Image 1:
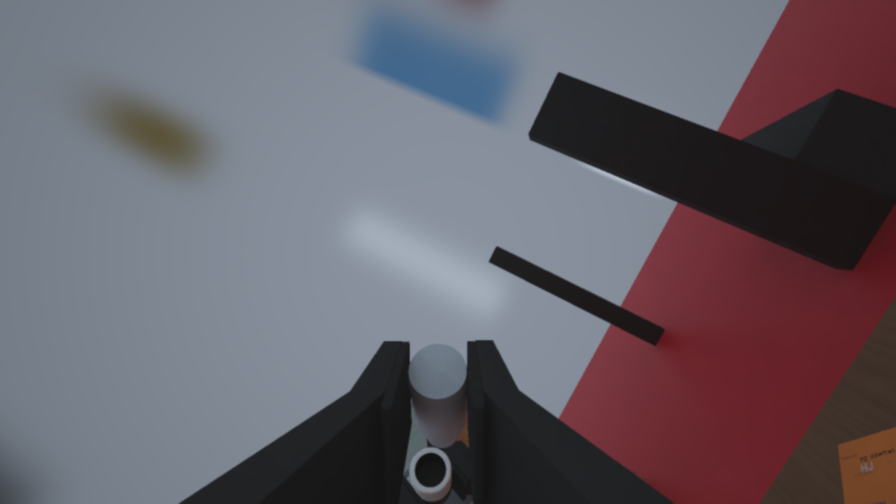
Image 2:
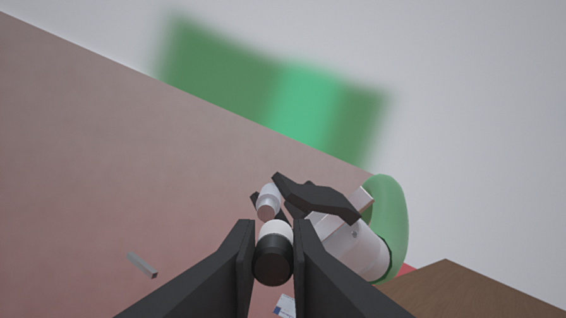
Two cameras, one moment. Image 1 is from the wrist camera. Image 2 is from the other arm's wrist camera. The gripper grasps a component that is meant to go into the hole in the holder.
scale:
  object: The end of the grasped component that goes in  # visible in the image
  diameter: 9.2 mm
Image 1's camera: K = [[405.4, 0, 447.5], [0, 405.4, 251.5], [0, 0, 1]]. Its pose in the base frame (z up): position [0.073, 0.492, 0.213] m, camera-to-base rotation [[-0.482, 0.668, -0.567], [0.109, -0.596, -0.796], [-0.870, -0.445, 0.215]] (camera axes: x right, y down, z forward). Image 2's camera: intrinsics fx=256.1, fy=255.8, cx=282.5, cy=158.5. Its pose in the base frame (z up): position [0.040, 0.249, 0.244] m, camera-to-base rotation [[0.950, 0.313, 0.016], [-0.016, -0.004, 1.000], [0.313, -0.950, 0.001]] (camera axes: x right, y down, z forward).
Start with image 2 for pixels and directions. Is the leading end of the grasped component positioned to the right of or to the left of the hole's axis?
left
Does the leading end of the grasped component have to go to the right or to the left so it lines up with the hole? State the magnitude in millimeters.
right, 6.2 mm
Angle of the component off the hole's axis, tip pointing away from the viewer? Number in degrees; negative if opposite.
0
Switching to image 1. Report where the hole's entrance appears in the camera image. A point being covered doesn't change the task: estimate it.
(430, 469)
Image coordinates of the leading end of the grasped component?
(442, 430)
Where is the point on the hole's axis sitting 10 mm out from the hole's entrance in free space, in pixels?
(428, 461)
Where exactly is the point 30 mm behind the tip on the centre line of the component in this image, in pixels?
(438, 387)
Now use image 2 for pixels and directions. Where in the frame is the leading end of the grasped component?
(266, 213)
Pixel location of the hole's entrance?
(276, 235)
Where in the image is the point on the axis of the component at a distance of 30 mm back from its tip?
(270, 195)
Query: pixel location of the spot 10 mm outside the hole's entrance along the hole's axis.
(277, 225)
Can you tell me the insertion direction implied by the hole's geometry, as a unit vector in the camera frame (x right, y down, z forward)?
[-0.03, 0.14, -0.99]
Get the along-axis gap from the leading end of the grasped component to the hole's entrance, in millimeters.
23.1 mm
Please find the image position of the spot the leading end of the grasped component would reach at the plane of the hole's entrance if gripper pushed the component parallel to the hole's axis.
(260, 233)
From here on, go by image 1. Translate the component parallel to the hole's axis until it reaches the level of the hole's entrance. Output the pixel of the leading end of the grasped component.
(443, 453)
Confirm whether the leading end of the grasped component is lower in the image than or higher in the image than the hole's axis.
higher
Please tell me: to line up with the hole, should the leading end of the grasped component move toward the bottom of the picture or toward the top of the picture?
down
